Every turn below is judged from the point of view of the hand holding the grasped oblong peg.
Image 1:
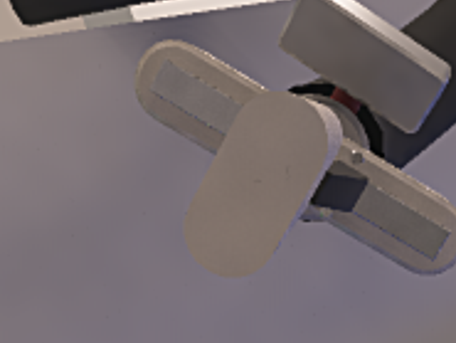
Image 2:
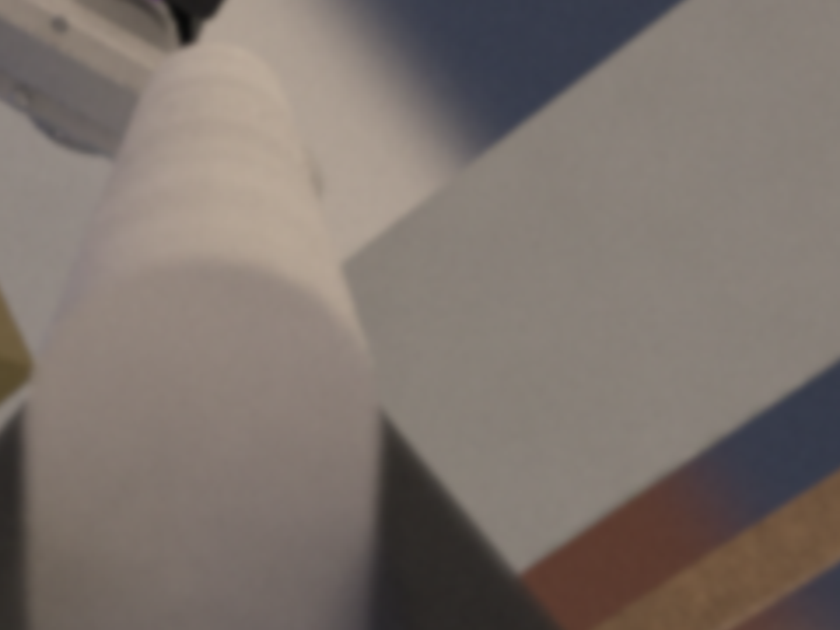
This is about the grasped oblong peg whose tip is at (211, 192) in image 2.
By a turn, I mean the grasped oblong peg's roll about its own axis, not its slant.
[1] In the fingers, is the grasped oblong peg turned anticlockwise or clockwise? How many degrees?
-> 0°
